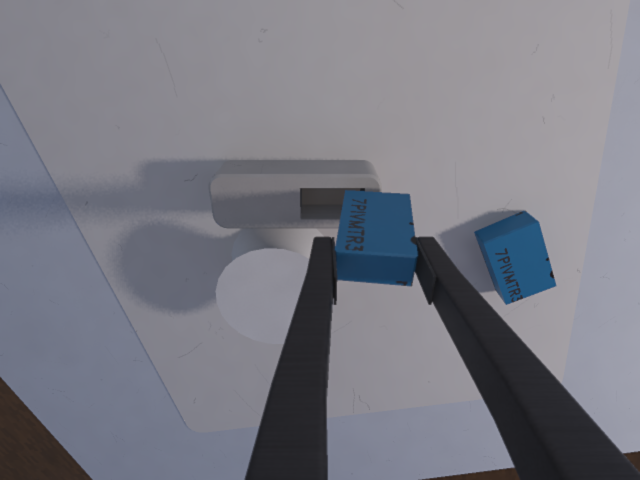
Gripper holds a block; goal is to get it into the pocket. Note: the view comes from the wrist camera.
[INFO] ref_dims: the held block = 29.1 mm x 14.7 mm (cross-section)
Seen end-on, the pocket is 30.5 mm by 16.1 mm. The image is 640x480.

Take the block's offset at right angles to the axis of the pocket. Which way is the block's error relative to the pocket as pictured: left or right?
Right
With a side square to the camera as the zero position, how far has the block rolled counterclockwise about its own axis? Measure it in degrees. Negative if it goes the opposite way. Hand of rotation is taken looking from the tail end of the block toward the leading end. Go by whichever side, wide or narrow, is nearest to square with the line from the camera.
-3
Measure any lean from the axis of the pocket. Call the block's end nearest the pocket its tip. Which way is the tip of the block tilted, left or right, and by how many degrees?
Right, 9 degrees
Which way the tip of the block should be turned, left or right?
It should be turned to the left.
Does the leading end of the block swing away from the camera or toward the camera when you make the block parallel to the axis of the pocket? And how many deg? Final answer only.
Away, 5 deg
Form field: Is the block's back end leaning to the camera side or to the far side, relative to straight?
The back end leans 5° to the far side.
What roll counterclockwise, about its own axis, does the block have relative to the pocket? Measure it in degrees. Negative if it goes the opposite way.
0
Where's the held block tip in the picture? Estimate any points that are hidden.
[376, 205]
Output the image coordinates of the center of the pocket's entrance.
[332, 204]
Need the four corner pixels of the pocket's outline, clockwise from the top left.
[299, 188], [364, 188], [363, 219], [300, 219]
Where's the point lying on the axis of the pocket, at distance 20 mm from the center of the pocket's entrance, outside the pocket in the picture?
[333, 221]
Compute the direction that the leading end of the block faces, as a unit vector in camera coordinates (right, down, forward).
[0.14, -0.57, 0.81]
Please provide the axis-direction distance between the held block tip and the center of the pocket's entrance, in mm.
4 mm
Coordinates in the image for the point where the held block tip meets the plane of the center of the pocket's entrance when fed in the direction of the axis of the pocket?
[374, 202]
